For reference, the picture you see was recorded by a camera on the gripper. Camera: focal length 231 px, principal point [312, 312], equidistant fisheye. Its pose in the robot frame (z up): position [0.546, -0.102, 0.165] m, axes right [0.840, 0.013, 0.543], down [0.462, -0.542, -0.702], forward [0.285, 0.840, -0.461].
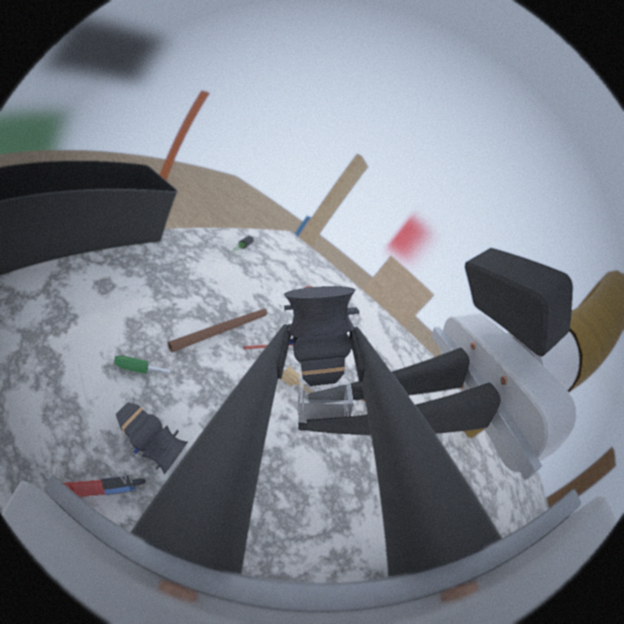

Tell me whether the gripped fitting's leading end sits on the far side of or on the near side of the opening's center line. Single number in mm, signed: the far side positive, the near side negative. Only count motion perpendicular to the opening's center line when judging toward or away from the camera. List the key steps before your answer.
Tip at [322, 381], opening at [325, 391]
Gap along the axis ≈ 2.1 mm
Pushed straight in, it lands at [321, 384]
Its miss has a component of 7.5 px to the far side
Scale that way ≈ 1.34 px/mm
Offset = 7.5 / 1.34 = 5.6 mm
Final answer: +5.6
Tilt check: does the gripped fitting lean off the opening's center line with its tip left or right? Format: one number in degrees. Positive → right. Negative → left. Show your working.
Tip at [322, 381]
30 mm back along its center line: [321, 329]
If it were straight, that would be at [325, 328]
The difference has a component of 4.3 px left
At about 2.3 px/mm, that's 4.3 / 2.3 = 1.9 mm
Its tail end leans asin(1.9 / 30) = 4° that way, so its tip points right
Final answer: +4
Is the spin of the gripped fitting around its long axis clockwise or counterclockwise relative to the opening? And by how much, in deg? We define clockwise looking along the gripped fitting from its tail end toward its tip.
8° counterclockwise
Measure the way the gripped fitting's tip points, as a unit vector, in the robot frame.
[0.57, -0.15, -0.81]
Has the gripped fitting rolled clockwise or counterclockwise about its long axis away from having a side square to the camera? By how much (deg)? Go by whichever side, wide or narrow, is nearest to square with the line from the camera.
8° counterclockwise
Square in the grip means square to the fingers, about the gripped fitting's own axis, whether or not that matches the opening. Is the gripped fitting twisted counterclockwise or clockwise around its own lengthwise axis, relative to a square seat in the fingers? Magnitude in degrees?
8° counterclockwise
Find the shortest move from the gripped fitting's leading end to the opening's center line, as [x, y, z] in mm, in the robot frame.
[0.9, -5.7, 1.6]
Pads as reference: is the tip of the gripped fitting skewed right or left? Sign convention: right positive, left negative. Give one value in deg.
+3
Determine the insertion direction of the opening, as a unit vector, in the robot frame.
[0.52, -0.15, -0.84]
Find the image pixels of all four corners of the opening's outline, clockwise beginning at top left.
[304, 383], [346, 384], [348, 400], [302, 399]
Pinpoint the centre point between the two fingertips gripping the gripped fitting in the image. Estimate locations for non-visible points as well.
[320, 329]
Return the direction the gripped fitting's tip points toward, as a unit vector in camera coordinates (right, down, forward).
[0.04, 0.91, 0.41]
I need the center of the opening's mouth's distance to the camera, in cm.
11.5 cm
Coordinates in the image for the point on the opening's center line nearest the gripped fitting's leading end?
[325, 388]
